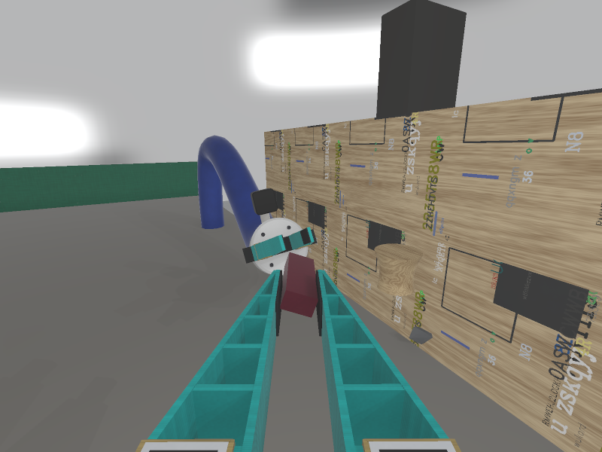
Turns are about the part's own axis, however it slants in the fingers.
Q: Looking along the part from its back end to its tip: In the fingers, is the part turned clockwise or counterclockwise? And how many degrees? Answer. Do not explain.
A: 18.0 deg clockwise

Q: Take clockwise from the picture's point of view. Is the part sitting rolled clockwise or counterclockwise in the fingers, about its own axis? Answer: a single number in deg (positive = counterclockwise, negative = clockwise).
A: -18.0
